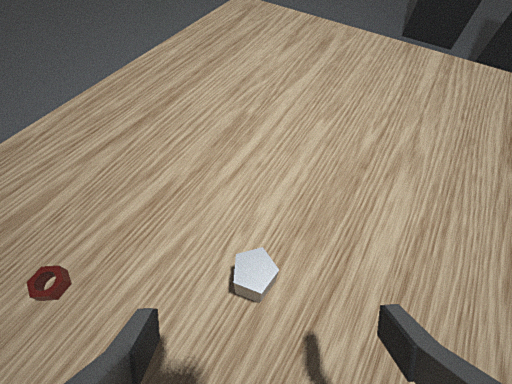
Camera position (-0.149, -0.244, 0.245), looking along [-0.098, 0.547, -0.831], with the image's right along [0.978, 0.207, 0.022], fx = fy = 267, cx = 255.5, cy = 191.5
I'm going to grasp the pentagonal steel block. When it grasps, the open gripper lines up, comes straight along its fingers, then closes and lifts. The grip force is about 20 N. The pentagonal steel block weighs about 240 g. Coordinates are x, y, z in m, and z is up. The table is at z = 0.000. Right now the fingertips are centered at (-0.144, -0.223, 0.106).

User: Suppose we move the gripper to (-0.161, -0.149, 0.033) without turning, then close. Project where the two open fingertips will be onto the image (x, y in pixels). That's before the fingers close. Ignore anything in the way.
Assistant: (199, 237) and (319, 235)

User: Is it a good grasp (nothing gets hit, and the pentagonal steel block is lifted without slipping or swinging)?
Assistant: No.
